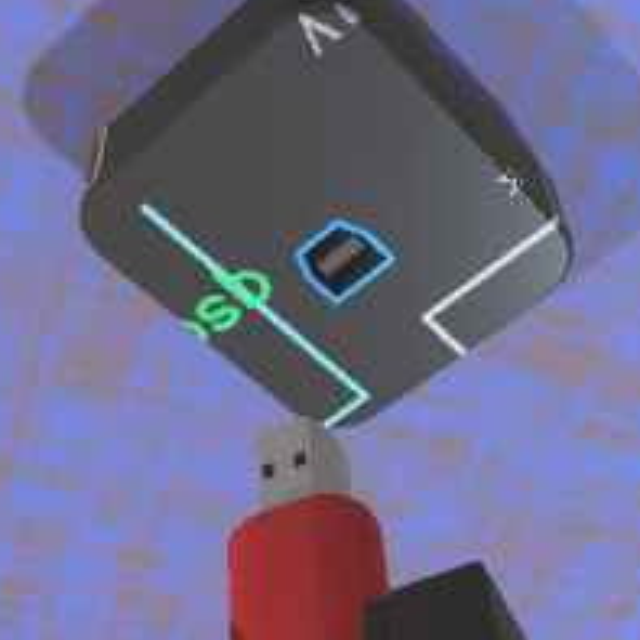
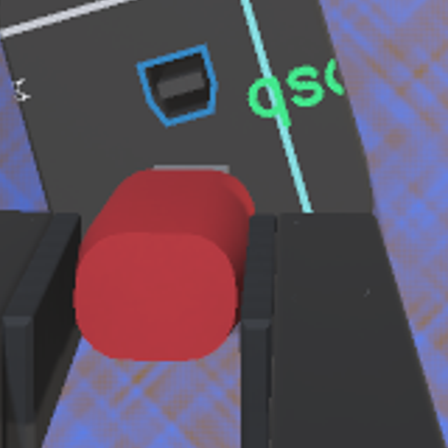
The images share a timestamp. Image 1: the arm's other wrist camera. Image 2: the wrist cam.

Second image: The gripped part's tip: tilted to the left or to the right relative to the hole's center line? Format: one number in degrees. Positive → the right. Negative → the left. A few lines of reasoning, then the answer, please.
Tip at (191, 199)
30 mm back along its center line: (162, 276)
If it were straight, that would be at (156, 317)
The difference has a component of 5.8 px to the right
At about 11.75 px/mm, that's 5.8 / 11.75 = 0.5 mm
Its back end leans asin(0.5 / 30) = 1° that way, so its tip points to the left
So: -1
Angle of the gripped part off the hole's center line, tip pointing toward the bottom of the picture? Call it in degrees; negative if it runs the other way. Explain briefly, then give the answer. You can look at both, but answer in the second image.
Tip at (191, 199)
30 mm back along its center line: (162, 276)
If it were straight, that would be at (156, 317)
The difference has a component of 40.8 px toward the top of the picture
At about 12.02 px/mm, that's 40.8 / 12.02 = 3.4 mm
Its back end leans asin(3.4 / 30) = 7° that way, so its tip points toward the bottom of the picture
So: 7
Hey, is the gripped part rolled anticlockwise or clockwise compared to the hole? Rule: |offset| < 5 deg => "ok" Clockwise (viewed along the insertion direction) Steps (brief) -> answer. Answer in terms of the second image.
Across its tip, its midline runs from (155, 198) to (228, 199)
Matched to the hole, that would run from (156, 209) to (226, 188)
So it's rolled about 16° clockwise
So: Clockwise
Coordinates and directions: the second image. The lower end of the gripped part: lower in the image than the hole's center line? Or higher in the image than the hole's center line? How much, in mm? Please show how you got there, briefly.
Tip at (191, 199), hole at (180, 86)
Gap along the axis ≈ 35.8 mm
Pushed straight in, it lands at (216, 113)
Its miss has a component of 26.1 px toward the bottom of the picture
Scale that way ≈ 7.23 px/mm
Offset = 26.1 / 7.23 = 3.6 mm
So: Lower, 3.6 mm
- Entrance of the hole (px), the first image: (341, 259)
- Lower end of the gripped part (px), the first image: (297, 444)
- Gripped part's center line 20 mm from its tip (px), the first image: (309, 603)
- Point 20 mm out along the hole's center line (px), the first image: (349, 357)
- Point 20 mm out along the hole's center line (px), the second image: (162, 125)
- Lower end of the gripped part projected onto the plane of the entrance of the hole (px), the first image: (291, 253)
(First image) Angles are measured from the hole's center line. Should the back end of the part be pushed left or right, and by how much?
Left, 2°
